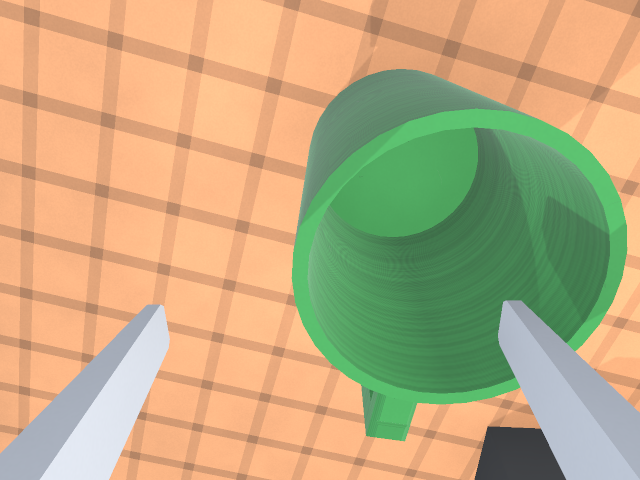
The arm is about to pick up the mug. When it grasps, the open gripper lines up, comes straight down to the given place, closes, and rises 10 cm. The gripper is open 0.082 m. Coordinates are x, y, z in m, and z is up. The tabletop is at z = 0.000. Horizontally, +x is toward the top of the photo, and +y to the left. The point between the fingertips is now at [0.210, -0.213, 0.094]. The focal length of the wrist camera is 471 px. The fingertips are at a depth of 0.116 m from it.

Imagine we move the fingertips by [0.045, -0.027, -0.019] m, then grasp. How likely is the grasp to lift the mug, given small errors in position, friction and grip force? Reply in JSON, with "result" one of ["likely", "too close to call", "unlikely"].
{"result": "too close to call"}

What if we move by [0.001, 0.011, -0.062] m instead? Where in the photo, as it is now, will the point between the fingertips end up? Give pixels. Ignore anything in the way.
[301, 223]

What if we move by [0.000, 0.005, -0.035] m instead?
[314, 257]
